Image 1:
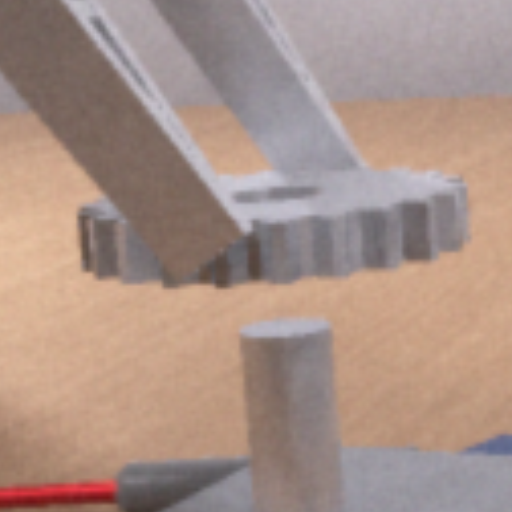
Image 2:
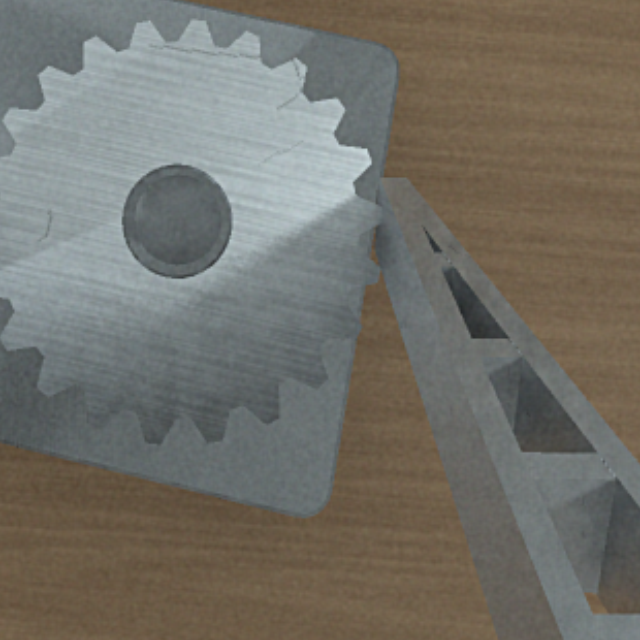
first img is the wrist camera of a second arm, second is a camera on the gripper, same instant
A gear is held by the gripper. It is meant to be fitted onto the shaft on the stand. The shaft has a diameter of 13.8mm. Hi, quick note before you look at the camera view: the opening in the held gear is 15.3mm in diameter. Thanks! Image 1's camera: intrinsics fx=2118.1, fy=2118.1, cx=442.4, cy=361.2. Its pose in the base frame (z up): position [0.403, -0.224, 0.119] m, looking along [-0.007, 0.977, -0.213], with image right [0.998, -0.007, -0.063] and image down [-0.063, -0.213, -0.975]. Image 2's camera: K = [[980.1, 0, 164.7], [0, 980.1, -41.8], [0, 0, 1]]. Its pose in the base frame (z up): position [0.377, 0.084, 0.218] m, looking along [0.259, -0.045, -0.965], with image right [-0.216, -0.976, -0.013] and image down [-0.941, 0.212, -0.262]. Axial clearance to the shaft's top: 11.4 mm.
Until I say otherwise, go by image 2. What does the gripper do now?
It's lined up and straight, so guide it straight on.
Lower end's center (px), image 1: [277, 251]
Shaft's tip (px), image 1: [285, 327]
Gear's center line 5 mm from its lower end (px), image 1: [274, 217]
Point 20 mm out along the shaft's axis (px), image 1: [274, 193]
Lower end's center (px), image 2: [177, 220]
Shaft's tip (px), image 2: [177, 219]
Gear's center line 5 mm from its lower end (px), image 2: [177, 220]
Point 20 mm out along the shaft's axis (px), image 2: [178, 218]
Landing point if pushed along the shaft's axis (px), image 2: [177, 221]
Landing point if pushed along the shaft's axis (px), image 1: [283, 327]

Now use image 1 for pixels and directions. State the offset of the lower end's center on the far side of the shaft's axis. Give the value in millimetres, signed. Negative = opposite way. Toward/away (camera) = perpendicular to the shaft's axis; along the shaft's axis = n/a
0.2
